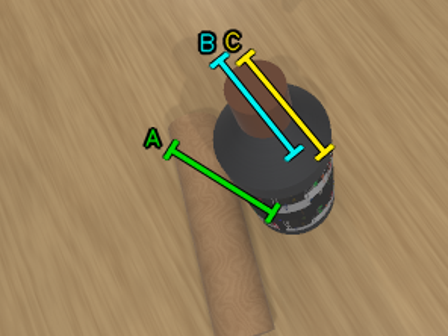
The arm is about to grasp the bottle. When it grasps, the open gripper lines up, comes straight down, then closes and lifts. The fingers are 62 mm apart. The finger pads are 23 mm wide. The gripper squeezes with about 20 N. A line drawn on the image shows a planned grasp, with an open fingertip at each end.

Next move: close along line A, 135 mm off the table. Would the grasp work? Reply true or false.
false
